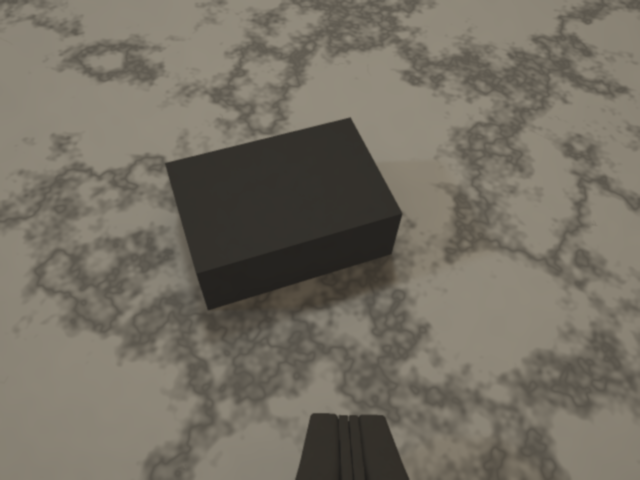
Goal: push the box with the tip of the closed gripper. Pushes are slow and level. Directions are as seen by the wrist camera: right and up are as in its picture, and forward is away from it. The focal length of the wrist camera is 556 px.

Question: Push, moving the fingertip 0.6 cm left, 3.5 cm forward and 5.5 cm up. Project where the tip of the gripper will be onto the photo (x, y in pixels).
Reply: (321, 213)

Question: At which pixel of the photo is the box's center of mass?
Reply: (282, 210)

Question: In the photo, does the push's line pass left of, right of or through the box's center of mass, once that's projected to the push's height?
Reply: Right of it

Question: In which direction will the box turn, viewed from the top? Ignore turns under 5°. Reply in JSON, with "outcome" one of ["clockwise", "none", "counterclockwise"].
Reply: {"outcome": "counterclockwise"}
